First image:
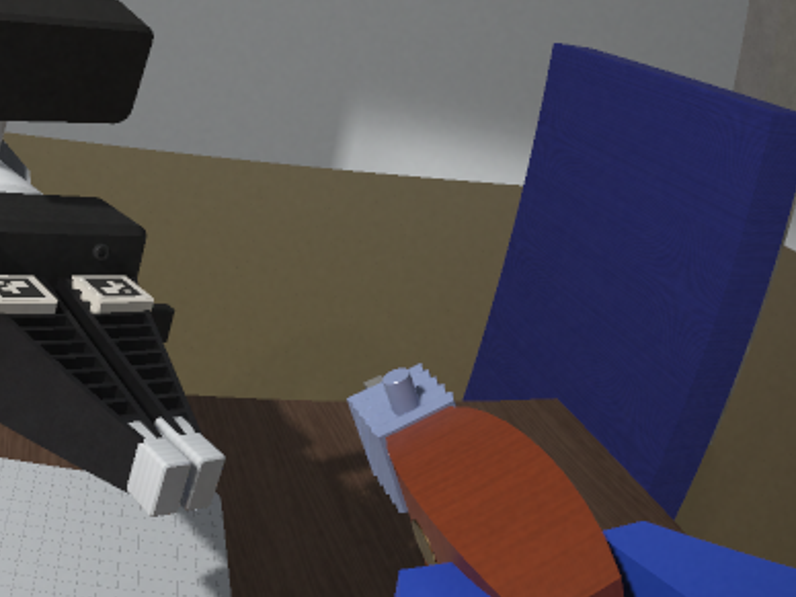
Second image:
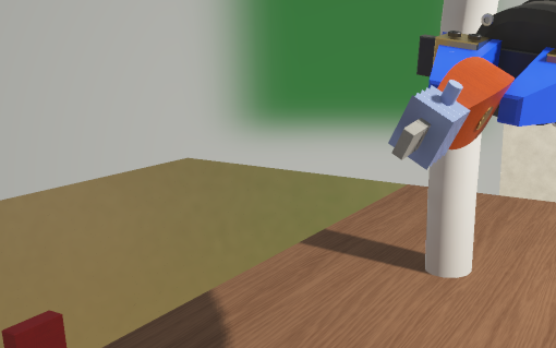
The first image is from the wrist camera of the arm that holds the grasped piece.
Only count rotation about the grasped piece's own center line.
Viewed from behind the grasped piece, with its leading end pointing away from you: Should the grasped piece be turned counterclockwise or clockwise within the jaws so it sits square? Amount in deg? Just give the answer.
22.3° clockwise
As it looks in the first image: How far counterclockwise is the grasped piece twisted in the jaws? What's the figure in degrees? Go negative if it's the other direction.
22.3
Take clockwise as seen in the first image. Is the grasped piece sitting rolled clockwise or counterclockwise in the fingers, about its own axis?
Counterclockwise
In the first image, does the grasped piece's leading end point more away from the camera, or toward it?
Away
